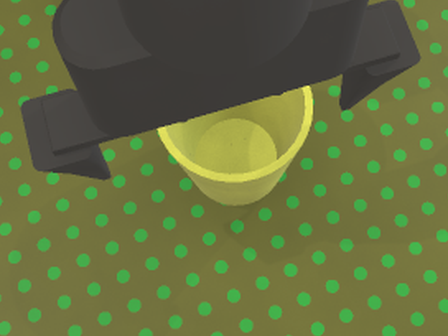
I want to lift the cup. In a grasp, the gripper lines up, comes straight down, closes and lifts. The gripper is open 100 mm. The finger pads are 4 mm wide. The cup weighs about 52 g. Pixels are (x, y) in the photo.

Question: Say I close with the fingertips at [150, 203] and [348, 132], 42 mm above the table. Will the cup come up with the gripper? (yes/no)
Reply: yes
